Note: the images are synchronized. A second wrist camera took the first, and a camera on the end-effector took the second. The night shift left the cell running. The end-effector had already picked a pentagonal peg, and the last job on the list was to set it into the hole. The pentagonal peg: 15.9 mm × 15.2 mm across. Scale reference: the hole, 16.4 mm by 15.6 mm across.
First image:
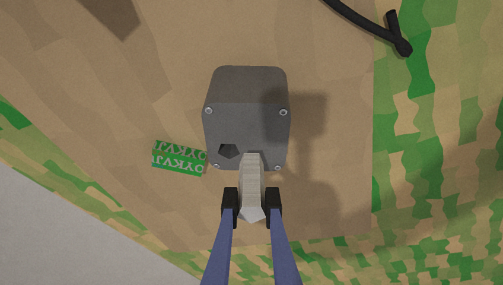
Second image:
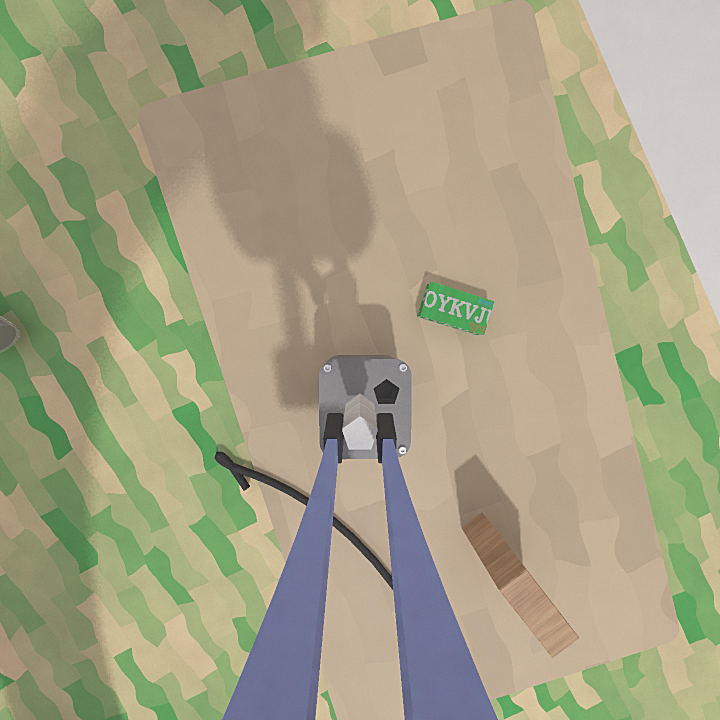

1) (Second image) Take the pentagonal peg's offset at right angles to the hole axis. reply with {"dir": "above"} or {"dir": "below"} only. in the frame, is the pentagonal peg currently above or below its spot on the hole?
{"dir": "below"}

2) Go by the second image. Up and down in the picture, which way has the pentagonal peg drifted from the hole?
Down
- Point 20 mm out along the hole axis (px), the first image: [225, 172]
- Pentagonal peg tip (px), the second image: [359, 407]
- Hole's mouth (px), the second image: [386, 392]

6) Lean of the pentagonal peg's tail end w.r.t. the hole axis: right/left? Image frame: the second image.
Left

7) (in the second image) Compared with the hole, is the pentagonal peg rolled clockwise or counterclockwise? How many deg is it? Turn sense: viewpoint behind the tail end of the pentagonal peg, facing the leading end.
0°
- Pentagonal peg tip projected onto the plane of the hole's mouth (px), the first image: [252, 145]
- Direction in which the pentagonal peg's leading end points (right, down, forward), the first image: [0.00, -0.63, 0.77]

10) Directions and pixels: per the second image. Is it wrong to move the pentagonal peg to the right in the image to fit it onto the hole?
No

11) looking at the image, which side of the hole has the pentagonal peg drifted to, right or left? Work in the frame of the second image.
left
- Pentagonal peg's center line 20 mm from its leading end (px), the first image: [251, 183]
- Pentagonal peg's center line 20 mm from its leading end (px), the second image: [359, 419]
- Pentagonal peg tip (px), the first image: [251, 160]
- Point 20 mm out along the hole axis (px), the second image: [390, 398]
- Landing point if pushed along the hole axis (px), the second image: [359, 402]
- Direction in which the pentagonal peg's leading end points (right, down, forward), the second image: [0.00, -0.13, 0.99]

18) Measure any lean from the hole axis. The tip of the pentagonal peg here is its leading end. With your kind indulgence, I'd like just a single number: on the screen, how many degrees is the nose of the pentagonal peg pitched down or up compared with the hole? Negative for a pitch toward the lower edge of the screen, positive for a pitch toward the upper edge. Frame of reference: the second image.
+4°

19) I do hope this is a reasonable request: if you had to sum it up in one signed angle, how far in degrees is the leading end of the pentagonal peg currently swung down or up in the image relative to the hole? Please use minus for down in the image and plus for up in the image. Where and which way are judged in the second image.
+4°
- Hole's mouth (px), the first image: [228, 151]
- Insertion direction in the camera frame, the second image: [-0.04, -0.07, 1.00]

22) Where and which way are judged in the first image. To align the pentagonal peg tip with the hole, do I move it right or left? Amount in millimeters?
16.2 mm left

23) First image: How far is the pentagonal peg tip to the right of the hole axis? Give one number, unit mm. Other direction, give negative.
16.2
